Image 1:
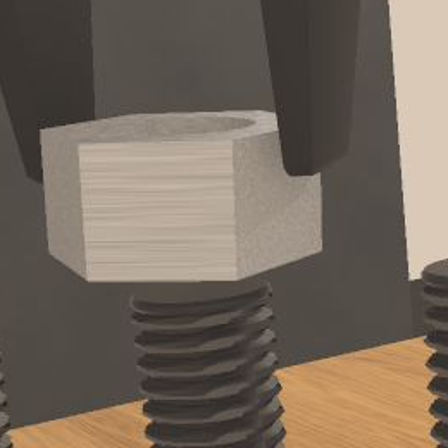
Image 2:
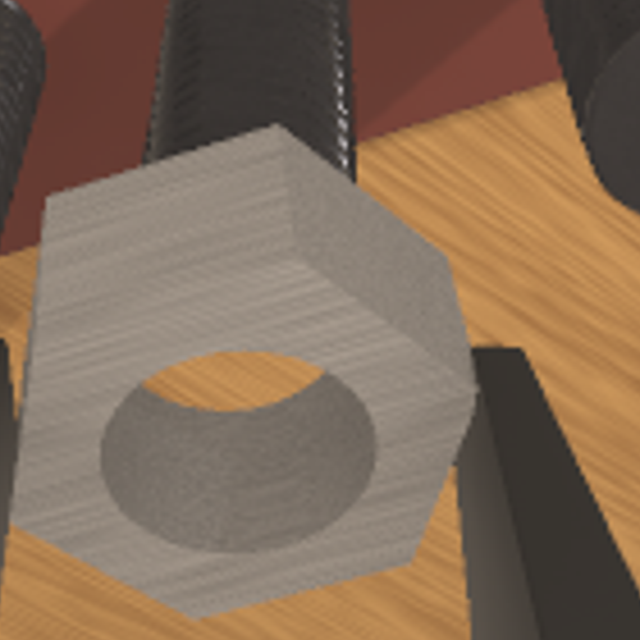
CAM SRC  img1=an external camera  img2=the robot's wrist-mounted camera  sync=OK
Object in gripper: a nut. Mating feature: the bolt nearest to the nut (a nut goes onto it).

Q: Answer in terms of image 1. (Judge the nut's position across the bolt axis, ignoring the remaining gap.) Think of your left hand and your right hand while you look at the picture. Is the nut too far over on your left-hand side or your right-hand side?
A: It's too far over on the left-hand side.

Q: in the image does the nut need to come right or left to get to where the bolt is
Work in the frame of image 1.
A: right

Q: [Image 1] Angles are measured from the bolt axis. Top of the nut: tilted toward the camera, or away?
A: Toward

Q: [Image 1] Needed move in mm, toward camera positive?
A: -1 mm

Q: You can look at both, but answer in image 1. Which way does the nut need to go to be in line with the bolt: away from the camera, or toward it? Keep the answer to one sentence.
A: It needs to go away from the camera.

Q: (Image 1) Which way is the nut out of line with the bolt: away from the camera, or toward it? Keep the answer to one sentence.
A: It is out of line toward the camera.

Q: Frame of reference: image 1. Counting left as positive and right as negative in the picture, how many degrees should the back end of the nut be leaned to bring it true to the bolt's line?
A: 4°

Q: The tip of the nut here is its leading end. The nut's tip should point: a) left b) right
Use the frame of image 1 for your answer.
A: b
